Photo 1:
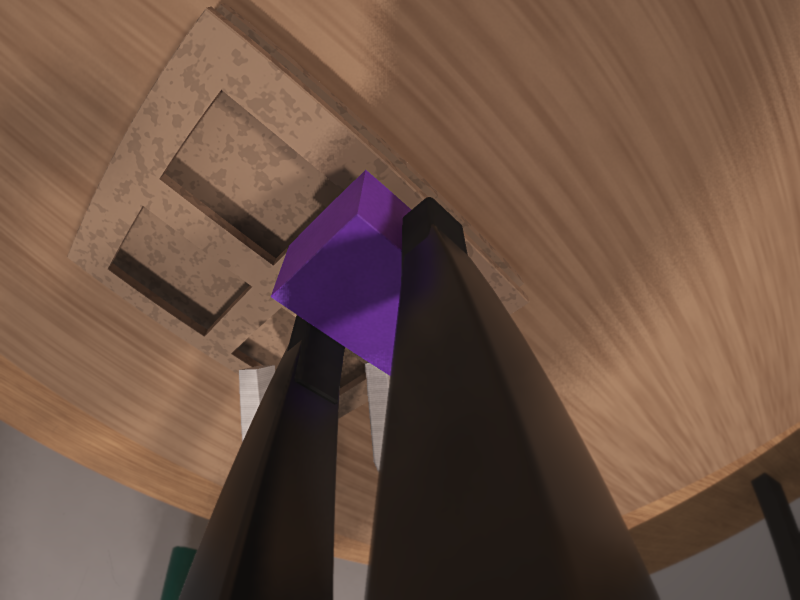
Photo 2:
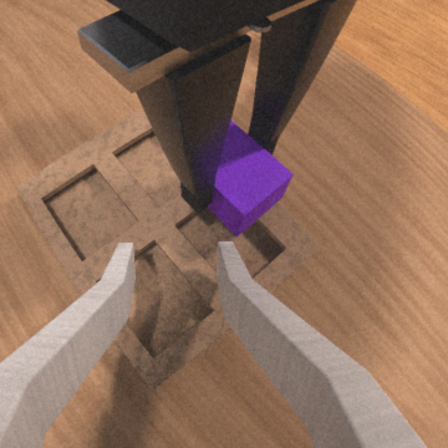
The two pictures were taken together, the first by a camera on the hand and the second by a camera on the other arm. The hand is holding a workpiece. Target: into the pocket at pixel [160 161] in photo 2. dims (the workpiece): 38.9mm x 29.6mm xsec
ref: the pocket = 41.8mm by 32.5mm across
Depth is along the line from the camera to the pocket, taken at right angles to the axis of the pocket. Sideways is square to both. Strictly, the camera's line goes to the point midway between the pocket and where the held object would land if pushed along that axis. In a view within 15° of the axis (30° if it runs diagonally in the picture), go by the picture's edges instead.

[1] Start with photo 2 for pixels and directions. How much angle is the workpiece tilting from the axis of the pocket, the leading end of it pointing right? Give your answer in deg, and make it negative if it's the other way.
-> 0.0
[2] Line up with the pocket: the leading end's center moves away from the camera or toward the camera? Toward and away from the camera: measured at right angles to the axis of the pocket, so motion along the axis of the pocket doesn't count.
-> Away
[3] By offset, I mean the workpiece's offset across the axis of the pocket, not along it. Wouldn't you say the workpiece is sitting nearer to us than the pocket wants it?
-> Yes
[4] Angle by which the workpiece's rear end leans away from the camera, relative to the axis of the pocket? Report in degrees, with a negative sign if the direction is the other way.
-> 0.0
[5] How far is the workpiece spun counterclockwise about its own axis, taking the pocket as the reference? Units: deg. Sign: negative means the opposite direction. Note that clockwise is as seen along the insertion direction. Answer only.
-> 1.0
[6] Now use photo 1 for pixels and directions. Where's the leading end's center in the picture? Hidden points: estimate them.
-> (382, 255)
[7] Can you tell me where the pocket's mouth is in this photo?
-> (247, 185)
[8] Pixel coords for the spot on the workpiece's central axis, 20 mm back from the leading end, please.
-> (378, 306)
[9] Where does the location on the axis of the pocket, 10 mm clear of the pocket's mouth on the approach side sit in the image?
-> (236, 203)
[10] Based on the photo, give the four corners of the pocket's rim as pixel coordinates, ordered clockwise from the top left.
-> (221, 89), (347, 194), (273, 265), (159, 178)
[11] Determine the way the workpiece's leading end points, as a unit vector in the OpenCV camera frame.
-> [0.01, -0.64, 0.77]
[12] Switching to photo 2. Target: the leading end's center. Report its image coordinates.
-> (230, 188)
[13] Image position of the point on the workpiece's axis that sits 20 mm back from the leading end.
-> (236, 164)
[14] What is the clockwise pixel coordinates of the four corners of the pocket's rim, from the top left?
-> (111, 152), (160, 122), (211, 171), (159, 207)
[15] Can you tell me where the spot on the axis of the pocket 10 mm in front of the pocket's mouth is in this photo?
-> (158, 149)
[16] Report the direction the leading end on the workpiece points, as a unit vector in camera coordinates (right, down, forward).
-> [0.02, 0.50, 0.87]
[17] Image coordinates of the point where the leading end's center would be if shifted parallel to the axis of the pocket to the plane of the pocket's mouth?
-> (228, 196)
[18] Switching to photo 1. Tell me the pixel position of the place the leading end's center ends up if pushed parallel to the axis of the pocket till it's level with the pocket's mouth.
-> (383, 239)
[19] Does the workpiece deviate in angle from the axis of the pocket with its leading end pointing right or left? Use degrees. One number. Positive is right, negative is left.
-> 0.0
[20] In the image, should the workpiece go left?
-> Yes
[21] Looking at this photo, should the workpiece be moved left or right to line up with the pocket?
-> It should be moved left.
